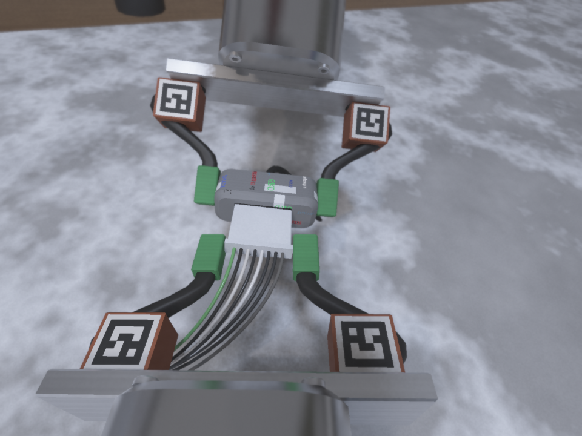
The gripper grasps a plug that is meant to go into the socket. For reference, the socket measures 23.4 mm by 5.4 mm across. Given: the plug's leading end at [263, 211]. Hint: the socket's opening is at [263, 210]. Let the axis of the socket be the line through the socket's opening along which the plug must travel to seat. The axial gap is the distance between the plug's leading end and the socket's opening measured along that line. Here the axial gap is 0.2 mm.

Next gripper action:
It's lined up and straight, so push it straight in.
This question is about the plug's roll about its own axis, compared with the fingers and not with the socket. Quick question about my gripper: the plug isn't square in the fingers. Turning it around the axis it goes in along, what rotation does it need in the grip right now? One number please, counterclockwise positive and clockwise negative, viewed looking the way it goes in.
9°
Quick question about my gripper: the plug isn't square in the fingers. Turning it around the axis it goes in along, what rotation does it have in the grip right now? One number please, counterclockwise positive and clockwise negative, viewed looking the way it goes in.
-9°
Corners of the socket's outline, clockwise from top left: [234, 202], [292, 208], [290, 217], [234, 212]
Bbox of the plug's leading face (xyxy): [234, 203, 291, 218]
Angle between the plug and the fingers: 0°
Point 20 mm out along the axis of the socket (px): [258, 248]
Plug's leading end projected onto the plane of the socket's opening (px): [263, 210]
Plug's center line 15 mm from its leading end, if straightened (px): [260, 238]
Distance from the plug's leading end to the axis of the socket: 0.02 cm
